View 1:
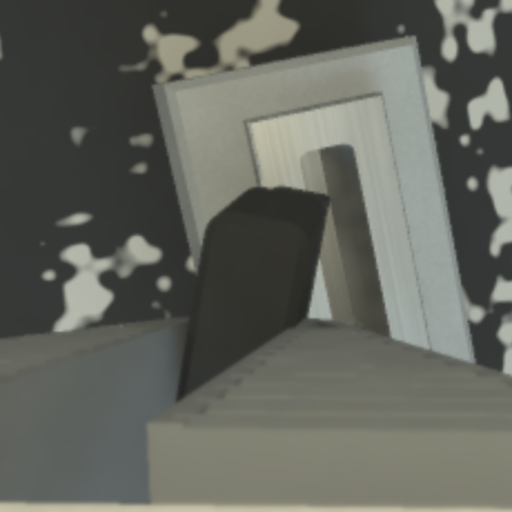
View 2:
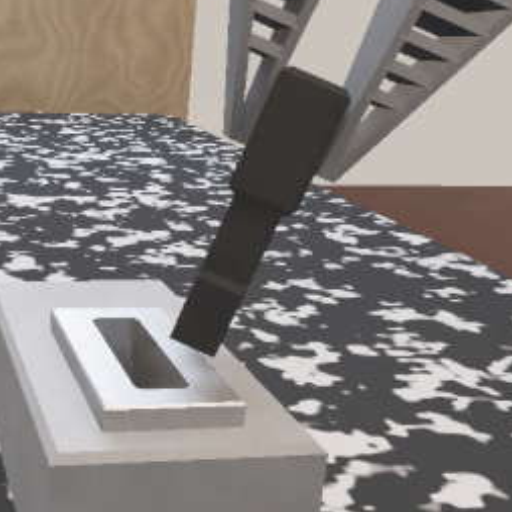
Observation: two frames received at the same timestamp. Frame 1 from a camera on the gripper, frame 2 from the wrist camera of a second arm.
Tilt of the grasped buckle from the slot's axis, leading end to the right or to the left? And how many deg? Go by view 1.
20° right
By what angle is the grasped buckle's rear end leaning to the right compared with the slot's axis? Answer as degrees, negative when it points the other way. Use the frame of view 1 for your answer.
-20
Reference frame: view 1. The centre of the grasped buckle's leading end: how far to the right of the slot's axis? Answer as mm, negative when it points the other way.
-10
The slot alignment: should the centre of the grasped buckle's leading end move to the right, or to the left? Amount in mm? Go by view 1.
10 mm right
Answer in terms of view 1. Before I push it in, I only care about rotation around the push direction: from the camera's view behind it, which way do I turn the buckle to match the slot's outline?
Counterclockwise
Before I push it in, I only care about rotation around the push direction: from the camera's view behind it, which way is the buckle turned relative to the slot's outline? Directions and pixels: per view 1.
Clockwise
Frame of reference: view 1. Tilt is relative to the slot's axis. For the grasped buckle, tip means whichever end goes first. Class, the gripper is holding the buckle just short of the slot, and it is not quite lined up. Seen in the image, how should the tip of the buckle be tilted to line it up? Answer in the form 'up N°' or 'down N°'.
down 2°
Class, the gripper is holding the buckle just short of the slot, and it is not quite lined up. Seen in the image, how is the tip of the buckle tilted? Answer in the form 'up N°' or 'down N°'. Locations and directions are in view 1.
up 2°
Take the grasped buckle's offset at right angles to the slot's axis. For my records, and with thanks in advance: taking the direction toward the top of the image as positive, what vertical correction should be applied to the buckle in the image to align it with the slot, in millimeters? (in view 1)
+4 mm
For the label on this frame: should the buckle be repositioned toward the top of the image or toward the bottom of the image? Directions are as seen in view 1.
Top
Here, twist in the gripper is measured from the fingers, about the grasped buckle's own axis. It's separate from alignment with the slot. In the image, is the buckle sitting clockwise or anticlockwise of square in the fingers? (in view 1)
clockwise
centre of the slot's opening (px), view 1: (348, 259)
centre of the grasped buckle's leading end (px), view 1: (286, 291)
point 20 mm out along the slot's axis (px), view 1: (390, 286)
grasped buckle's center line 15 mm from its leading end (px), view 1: (270, 322)
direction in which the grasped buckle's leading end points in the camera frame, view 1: [0.02, -0.14, 0.99]
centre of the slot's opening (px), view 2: (136, 349)
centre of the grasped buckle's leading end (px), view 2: (197, 328)
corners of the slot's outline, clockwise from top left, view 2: (90, 318), (136, 317), (192, 388), (136, 389)
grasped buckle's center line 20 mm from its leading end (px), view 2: (251, 213)
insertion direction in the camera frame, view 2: [-0.03, 0.93, 0.38]
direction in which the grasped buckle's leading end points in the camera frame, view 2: [-0.37, 0.87, 0.32]
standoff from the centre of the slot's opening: 3 mm
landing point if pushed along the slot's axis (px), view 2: (196, 345)
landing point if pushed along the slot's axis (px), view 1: (282, 287)
